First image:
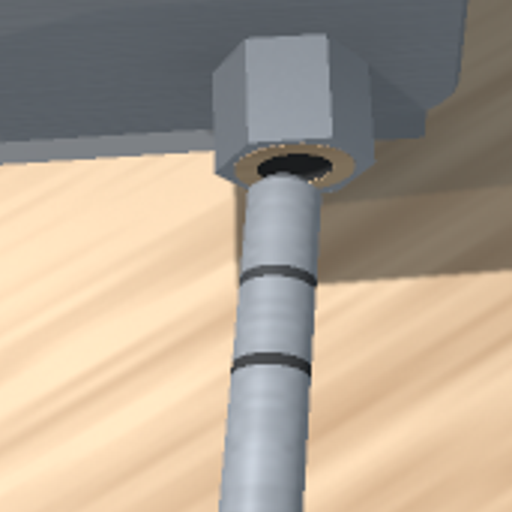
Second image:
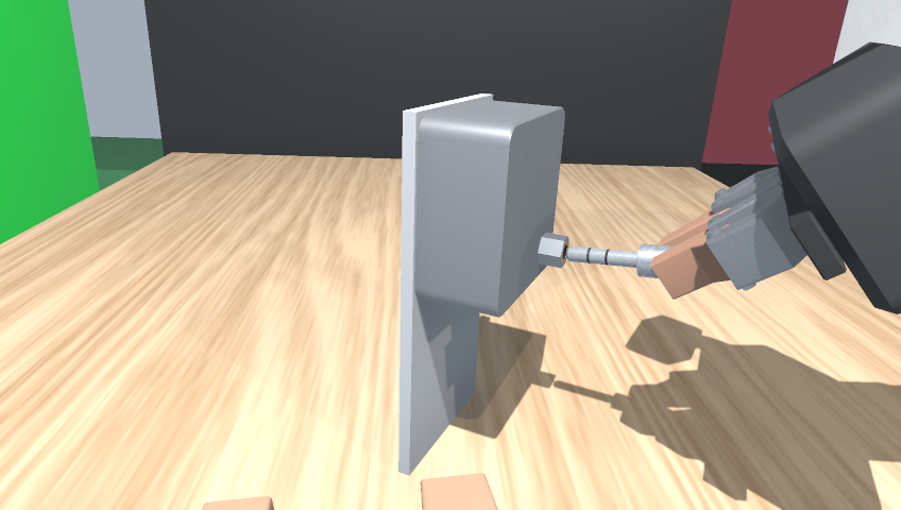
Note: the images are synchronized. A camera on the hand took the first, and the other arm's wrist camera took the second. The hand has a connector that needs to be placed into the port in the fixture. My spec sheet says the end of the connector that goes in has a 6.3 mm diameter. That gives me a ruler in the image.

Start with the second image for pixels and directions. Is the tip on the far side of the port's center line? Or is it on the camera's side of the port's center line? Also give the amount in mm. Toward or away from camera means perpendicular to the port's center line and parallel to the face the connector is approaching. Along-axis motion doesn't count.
0.8 mm to the camera's side
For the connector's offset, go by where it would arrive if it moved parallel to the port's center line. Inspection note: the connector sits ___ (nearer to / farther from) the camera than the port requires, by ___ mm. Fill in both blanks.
Nearer to, 0.8 mm
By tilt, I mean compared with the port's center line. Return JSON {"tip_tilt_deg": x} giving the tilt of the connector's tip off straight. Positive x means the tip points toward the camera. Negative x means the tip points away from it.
{"tip_tilt_deg": -8}
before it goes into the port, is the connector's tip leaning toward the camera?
no
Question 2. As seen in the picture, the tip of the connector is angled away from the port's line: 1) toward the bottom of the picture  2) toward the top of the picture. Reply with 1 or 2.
1
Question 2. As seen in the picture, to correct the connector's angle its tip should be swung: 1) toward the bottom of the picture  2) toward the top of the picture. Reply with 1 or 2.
2
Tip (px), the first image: x=285, y=186
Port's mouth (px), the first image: x=295, y=168
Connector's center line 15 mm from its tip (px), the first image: x=273, y=349
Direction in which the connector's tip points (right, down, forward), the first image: [0.00, -0.84, 0.54]
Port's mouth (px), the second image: x=564, y=252
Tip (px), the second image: x=568, y=253
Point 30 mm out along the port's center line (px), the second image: x=637, y=265
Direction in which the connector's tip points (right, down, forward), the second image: [-0.86, -0.09, 0.51]
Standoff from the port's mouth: 1.6 mm
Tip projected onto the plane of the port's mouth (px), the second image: x=564, y=252
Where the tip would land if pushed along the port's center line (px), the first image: x=284, y=169
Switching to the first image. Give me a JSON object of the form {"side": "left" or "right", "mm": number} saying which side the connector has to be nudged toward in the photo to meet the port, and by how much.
{"side": "right", "mm": 0.9}
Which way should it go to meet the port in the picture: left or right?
Right
